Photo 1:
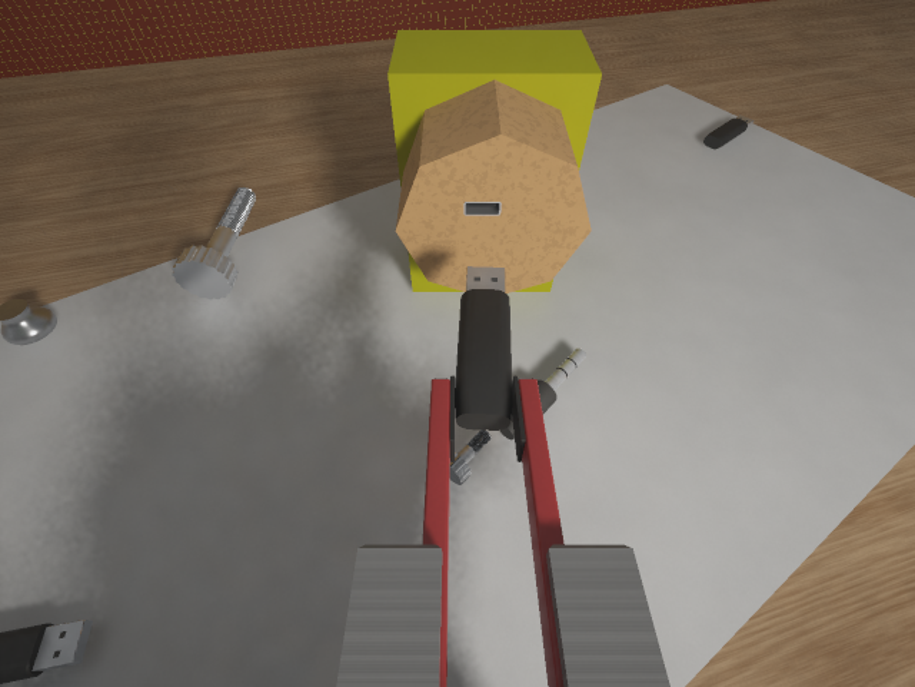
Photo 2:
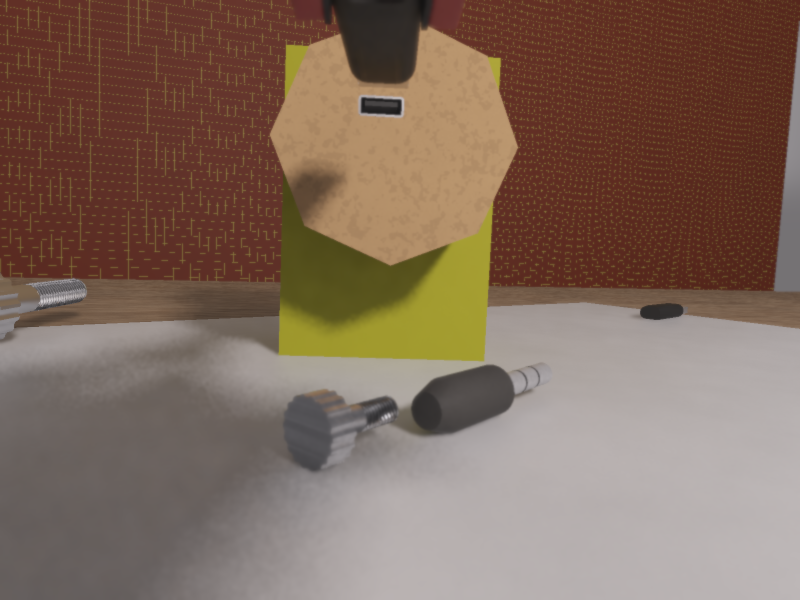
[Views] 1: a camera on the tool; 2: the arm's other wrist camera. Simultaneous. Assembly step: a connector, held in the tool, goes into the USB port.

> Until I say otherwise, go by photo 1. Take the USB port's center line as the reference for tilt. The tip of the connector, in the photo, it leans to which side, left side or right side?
right
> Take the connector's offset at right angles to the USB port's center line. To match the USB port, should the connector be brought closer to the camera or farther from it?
Closer
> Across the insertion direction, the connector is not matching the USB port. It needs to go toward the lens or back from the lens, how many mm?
Toward the lens, 1 mm.
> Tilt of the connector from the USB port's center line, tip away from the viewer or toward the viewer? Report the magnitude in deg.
0°
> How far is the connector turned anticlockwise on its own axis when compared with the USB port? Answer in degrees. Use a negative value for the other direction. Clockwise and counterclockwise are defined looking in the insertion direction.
0
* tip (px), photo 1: (485, 271)
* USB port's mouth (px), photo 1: (482, 208)
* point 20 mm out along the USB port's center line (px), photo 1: (484, 245)
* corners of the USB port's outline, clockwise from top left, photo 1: (465, 203), (499, 203), (498, 214), (465, 214)
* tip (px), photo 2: (383, 78)
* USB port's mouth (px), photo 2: (381, 106)
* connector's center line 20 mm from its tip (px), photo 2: (381, 49)
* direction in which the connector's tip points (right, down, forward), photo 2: [-0.01, -0.08, 1.00]
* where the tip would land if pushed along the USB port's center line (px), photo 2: (381, 109)
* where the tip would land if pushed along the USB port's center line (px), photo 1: (482, 210)
